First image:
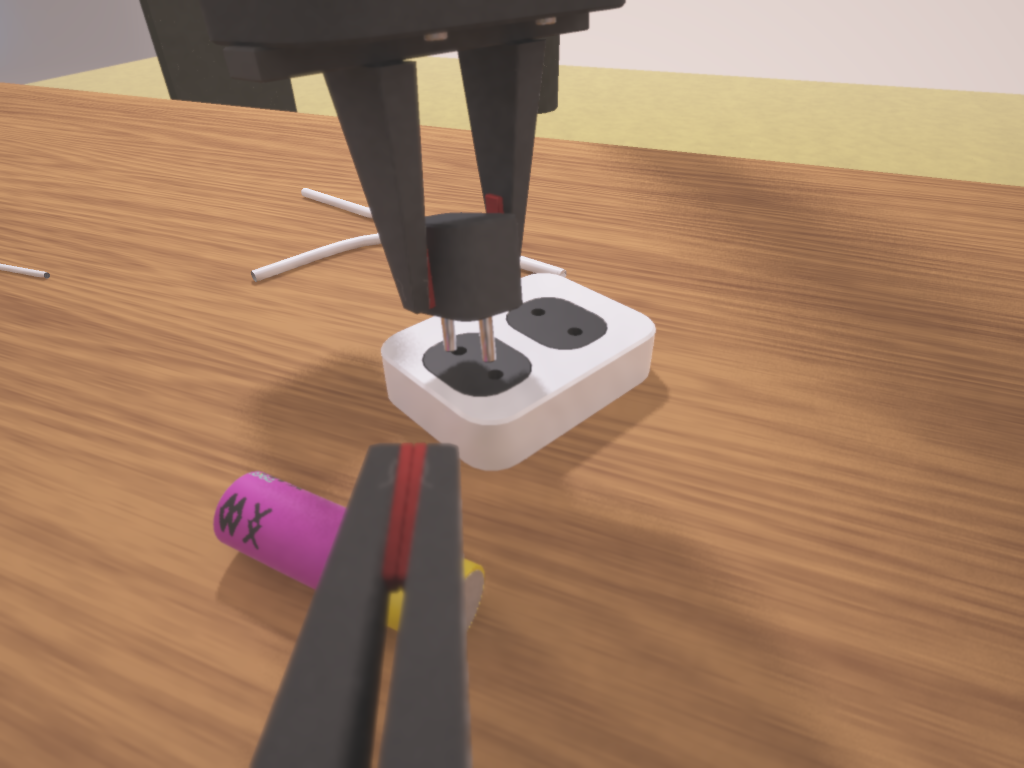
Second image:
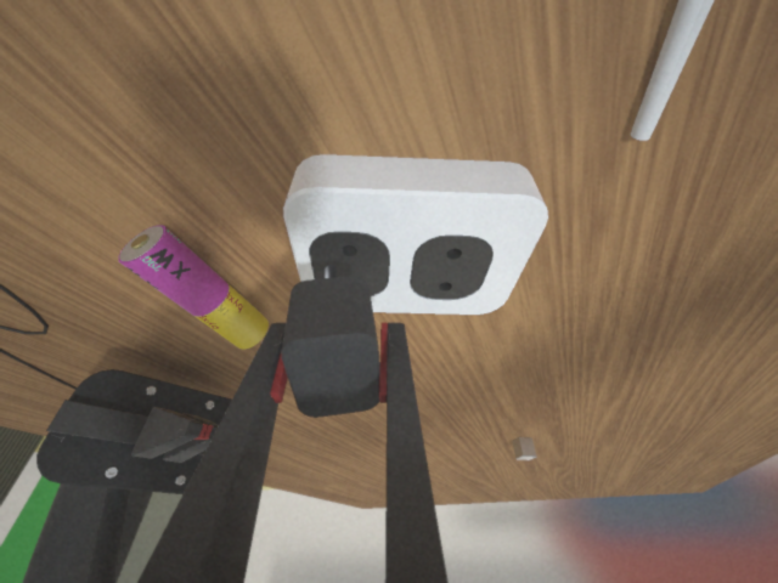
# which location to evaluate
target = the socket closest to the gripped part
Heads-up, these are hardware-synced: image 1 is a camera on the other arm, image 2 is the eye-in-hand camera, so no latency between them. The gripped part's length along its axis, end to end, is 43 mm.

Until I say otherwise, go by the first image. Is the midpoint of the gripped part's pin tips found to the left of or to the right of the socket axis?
left

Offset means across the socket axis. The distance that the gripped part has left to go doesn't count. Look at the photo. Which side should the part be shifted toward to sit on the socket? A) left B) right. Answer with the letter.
B

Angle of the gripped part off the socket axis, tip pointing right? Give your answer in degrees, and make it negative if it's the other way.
3

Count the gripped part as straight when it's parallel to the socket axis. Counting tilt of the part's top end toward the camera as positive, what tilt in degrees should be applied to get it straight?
16°

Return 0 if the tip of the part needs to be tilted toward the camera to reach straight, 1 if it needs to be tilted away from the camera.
1

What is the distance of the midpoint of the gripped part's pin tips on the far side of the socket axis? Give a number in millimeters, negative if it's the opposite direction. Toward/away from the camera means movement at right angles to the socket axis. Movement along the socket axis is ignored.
-6.7

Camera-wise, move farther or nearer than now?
Farther

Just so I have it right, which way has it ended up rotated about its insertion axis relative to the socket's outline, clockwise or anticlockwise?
Anticlockwise

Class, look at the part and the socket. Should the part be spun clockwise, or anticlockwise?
clockwise
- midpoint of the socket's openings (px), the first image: (476, 362)
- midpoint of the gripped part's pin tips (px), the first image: (469, 355)
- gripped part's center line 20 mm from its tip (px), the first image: (462, 294)
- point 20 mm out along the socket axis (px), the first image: (473, 310)
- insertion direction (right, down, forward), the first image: [0.01, 0.80, 0.60]
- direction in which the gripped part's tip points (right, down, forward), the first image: [0.08, 0.93, 0.36]
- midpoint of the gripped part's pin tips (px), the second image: (334, 289)
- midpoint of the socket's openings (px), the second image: (350, 268)
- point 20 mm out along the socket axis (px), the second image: (346, 310)
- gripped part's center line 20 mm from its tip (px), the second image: (334, 325)
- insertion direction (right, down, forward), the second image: [0.00, -0.78, 0.63]
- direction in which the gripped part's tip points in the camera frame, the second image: [-0.14, -0.60, 0.79]
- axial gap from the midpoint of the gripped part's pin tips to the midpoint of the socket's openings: 7.6 mm
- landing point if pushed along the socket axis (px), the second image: (336, 274)
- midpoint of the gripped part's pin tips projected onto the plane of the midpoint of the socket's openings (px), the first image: (470, 374)
